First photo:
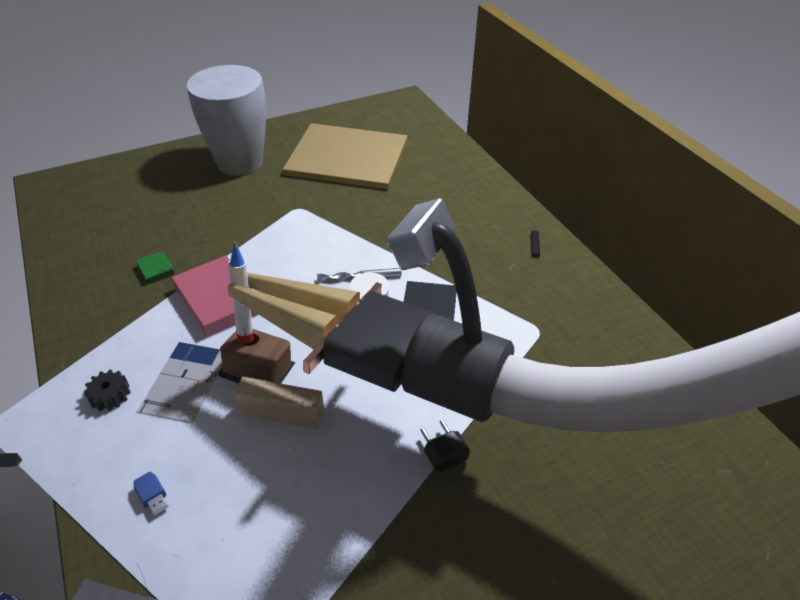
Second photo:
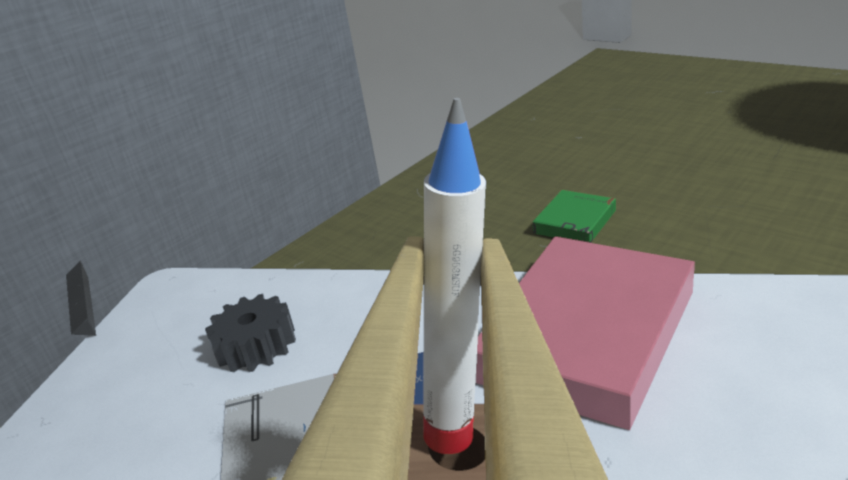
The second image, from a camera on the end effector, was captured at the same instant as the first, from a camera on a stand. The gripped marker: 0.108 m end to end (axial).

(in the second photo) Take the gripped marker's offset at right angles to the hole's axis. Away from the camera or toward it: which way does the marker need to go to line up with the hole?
toward
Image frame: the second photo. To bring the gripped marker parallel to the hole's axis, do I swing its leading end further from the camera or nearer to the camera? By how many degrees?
0°
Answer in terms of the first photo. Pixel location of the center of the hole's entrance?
(249, 339)
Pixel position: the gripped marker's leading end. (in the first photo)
(245, 339)
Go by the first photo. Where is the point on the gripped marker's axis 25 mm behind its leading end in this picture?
(243, 318)
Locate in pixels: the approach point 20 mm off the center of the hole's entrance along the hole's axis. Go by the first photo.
(247, 323)
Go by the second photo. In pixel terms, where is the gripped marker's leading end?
(447, 437)
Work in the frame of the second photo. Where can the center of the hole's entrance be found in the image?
(458, 446)
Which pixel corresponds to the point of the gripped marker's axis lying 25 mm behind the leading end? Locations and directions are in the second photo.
(449, 374)
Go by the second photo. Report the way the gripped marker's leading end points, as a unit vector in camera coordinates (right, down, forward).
[0.00, 0.86, 0.51]
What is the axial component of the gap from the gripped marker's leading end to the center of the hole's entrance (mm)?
2 mm
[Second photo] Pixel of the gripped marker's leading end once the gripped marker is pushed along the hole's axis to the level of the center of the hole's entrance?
(447, 441)
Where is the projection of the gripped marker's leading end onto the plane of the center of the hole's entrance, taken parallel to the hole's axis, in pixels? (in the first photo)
(245, 340)
